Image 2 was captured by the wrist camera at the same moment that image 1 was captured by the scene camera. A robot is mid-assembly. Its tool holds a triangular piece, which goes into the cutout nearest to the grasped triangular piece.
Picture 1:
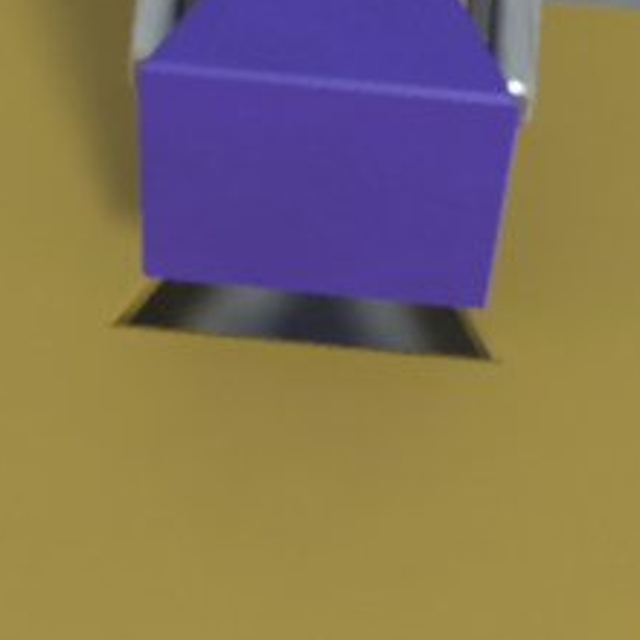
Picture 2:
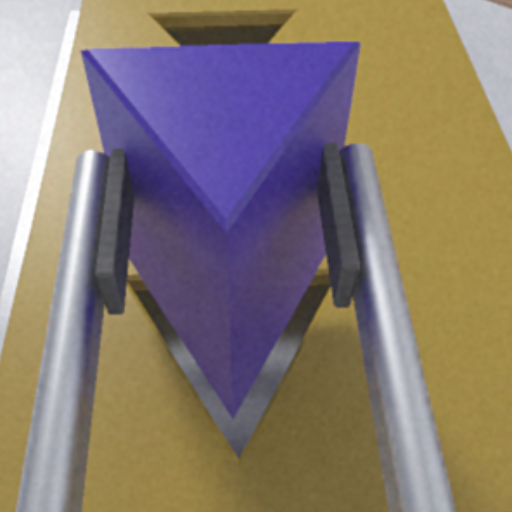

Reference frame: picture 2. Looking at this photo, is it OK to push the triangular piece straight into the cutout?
Yes. It's lined up and straight, so push it straight in.
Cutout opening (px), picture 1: (313, 240)
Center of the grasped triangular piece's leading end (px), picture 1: (321, 208)
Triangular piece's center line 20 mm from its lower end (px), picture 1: (328, 126)
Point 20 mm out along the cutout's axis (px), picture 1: (318, 161)
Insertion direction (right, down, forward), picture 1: [-0.03, 0.51, 0.86]
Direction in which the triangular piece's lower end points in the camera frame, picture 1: [-0.04, 0.51, 0.86]
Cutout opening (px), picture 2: (234, 327)
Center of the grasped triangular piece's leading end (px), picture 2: (229, 304)
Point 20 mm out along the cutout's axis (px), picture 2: (232, 267)
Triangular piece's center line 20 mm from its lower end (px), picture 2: (227, 237)
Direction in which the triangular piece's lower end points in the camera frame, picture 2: [0.01, 0.64, 0.77]
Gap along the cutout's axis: 8.4 mm
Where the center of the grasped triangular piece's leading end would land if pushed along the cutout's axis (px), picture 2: (230, 328)
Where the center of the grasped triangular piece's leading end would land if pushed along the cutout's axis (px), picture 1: (319, 240)
